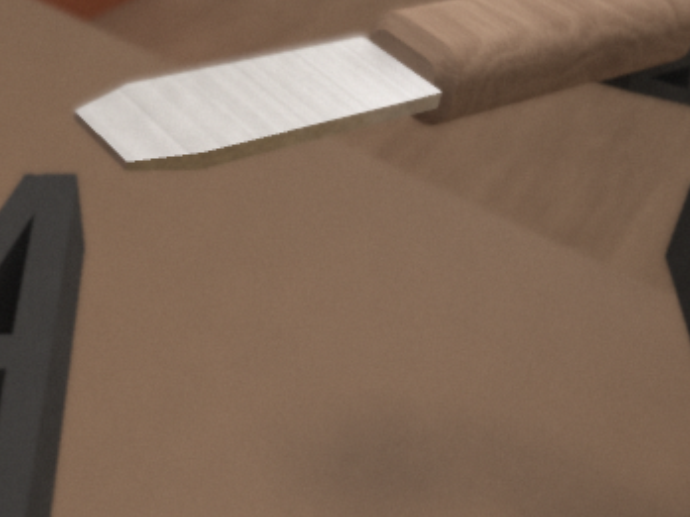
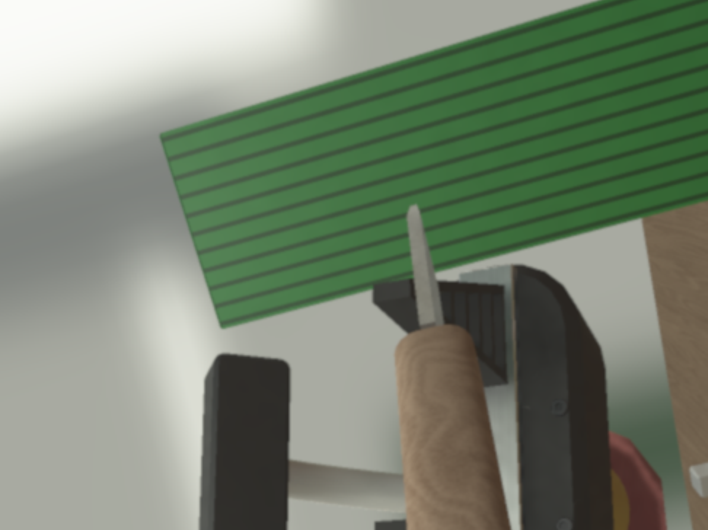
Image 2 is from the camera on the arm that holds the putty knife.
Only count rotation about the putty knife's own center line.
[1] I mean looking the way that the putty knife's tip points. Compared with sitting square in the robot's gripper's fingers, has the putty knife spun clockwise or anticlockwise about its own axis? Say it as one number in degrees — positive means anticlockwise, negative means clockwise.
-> 16

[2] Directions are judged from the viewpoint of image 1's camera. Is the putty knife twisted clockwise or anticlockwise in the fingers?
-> Clockwise

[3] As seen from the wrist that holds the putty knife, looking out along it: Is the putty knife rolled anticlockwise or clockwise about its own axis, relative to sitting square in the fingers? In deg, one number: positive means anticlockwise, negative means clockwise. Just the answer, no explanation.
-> 16

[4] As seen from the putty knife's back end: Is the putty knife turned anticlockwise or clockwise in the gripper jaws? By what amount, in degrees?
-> 16° anticlockwise
